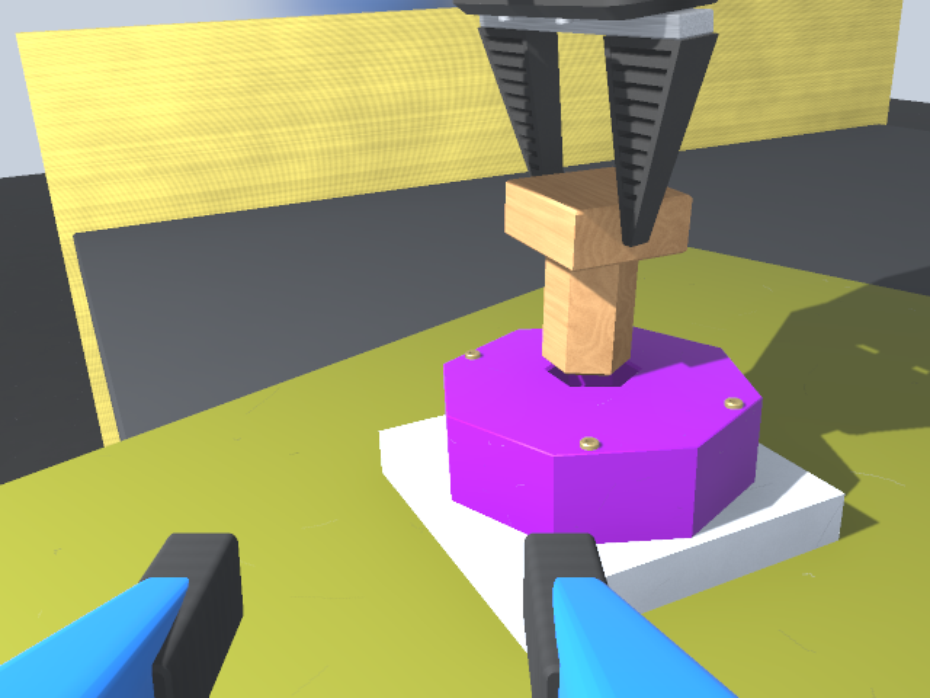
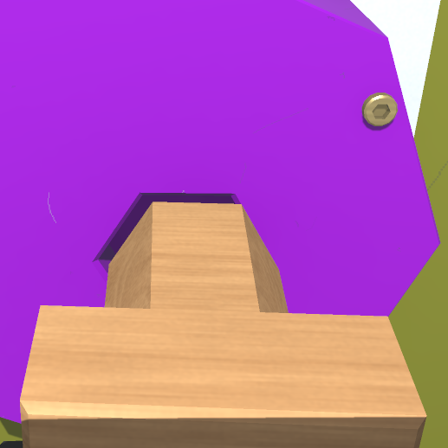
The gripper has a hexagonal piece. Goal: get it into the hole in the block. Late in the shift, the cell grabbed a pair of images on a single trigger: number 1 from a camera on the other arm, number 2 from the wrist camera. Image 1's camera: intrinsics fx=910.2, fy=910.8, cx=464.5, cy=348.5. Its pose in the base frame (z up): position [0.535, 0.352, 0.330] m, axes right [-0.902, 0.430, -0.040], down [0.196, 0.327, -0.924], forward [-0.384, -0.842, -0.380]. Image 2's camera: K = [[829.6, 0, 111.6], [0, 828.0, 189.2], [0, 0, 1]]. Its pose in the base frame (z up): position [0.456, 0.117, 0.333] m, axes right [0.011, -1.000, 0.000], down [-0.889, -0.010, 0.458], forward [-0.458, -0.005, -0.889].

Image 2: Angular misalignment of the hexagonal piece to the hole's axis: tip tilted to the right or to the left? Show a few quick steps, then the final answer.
Tip at [193, 263]
30 mm back along its center line: [199, 371]
If it were straight, that would be at [210, 369]
The difference has a component of 11.2 px to the left
At about 6.6 px/mm, that's 11.2 / 6.6 = 1.7 mm
Its rear end leans asin(1.7 / 30) = 3° that way, so its tip points to the right
So: right
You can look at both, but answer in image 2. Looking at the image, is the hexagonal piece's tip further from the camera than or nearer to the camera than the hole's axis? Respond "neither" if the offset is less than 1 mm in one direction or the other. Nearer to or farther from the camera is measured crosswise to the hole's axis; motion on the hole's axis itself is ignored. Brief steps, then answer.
Image 2: tip at [193, 263], hole at [183, 263]
Image 1: tip at [585, 359], hole at [593, 368]
Let g be the gap along the axis, d the offset away from image 2's camera, and s the offset to the right in image 2
s ≈ 1.8 mm
In image 2 it looks 0.3 mm out along the axis: 0.54 g + 0.84 d - 0.01 s = 0.3
In image 1 it looks 3.1 mm out along the axis: 0.92 g + 0.28 d + 0.29 s = 3.1
Solving: g = 3.3 mm, d = -1.8 mm
So: nearer
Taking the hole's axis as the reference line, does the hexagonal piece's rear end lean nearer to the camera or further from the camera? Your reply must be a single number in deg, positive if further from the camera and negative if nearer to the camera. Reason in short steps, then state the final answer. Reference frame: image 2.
If it were straight, the hexagonal piece would be seen about 33° from end-on
It's seen about 33° from end-on
Its rear end leans 33 - 33 = 0°
So: 0
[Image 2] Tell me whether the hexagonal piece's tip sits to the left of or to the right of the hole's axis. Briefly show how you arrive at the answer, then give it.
Tip at [193, 263], hole at [183, 263]
Gap along the axis ≈ 3.4 mm
Pushed straight in, it lands at [191, 253]
Its miss has a component of 9.8 px to the right
Scale that way ≈ 5.33 px/mm
Offset = 9.8 / 5.33 = 1.8 mm
So: right
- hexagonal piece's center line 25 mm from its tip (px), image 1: [589, 293]
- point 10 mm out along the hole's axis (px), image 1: [593, 342]
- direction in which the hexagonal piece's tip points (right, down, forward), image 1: [0.00, 0.91, 0.42]
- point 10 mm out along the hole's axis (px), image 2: [187, 293]
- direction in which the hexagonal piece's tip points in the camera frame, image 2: [0.05, -0.47, 0.88]
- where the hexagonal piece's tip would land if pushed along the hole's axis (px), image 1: [585, 368]
